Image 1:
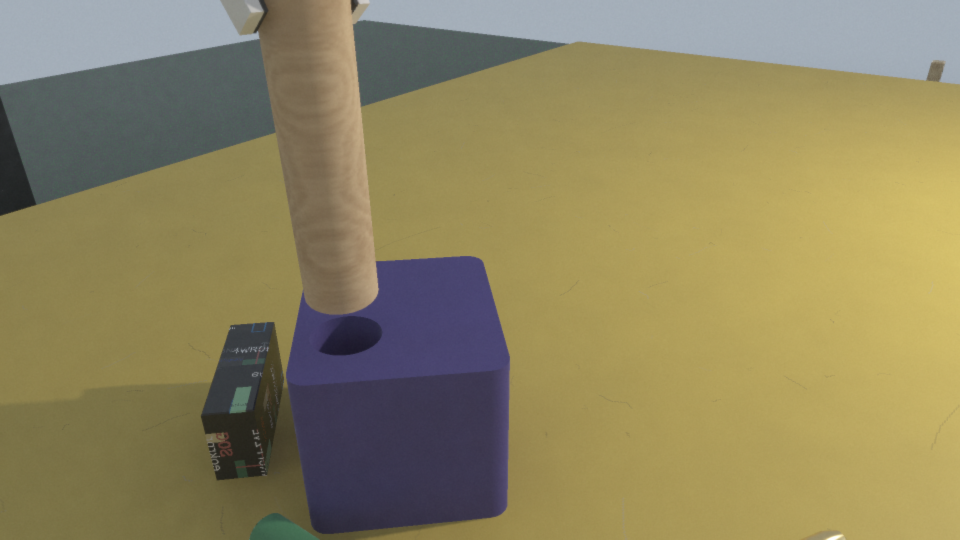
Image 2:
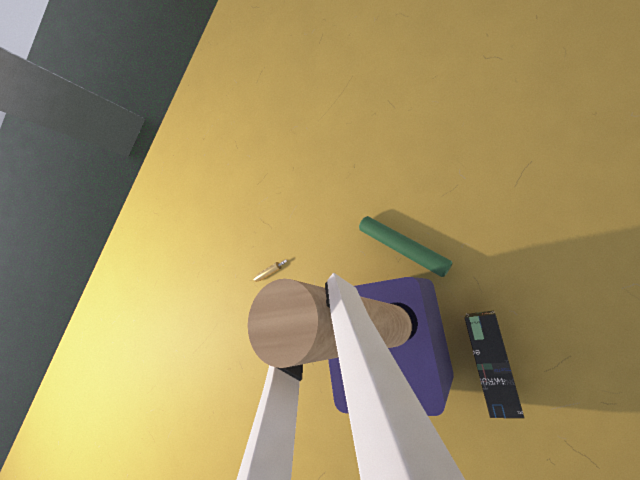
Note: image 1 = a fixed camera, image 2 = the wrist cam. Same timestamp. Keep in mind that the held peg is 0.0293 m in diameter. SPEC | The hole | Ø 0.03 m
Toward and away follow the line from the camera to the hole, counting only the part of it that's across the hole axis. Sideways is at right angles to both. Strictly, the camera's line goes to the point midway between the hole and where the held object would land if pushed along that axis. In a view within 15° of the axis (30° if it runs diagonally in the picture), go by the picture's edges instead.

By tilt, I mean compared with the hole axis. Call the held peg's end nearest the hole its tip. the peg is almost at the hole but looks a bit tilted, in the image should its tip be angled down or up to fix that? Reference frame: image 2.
its tip should be angled up.

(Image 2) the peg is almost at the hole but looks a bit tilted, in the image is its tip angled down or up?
its tip is angled down.
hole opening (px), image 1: (346, 334)
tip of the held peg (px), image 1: (341, 291)
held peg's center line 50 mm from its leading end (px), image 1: (326, 181)
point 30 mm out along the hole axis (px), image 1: (338, 271)
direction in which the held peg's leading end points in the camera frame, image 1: [-0.01, 0.81, 0.58]
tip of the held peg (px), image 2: (390, 325)
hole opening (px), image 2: (397, 321)
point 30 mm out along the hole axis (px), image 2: (387, 326)
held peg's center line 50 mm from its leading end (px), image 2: (365, 324)
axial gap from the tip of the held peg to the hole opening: 20.6 mm
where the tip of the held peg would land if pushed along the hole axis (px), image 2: (397, 322)
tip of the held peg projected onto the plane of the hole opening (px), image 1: (346, 334)
